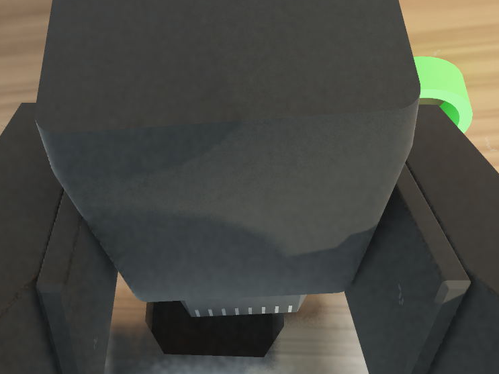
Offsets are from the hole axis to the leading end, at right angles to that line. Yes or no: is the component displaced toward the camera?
No
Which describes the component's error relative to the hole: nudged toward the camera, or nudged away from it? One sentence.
It's nudged away from the camera.
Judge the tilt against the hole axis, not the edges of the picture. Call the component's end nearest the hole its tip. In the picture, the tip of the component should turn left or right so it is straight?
left
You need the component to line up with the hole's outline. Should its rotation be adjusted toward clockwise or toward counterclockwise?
It should be adjusted toward clockwise.
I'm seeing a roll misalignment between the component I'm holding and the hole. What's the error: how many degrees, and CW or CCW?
2.6° CCW
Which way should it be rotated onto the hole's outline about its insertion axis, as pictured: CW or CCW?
CW
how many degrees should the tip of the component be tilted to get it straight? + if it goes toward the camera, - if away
+2.9°
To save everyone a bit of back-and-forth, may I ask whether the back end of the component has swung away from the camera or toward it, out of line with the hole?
Toward
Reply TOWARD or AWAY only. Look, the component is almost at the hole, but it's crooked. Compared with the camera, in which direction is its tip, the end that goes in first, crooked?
AWAY
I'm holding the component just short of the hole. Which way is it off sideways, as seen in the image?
Right.
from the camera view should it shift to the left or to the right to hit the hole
to the left
